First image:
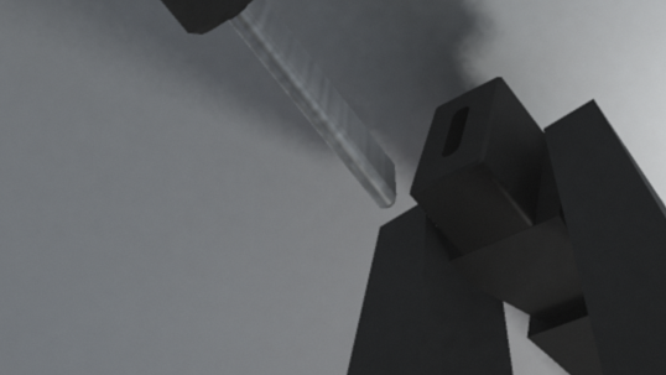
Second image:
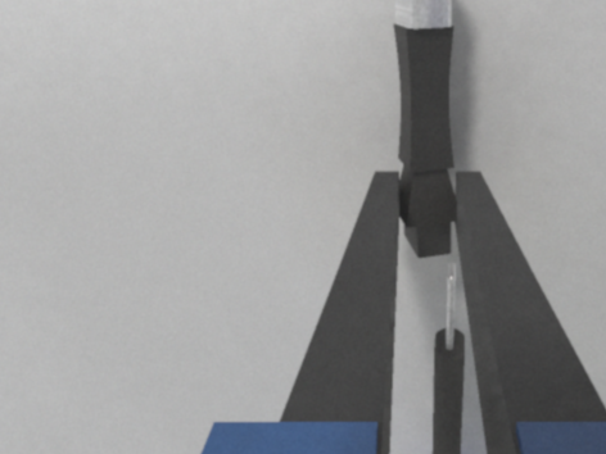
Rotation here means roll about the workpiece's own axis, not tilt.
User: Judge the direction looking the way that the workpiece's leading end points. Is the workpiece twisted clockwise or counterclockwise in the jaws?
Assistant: counterclockwise

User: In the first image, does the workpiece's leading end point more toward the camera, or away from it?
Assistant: toward

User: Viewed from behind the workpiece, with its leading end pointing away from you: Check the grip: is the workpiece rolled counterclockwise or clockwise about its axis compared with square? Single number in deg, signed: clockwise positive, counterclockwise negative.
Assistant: -15
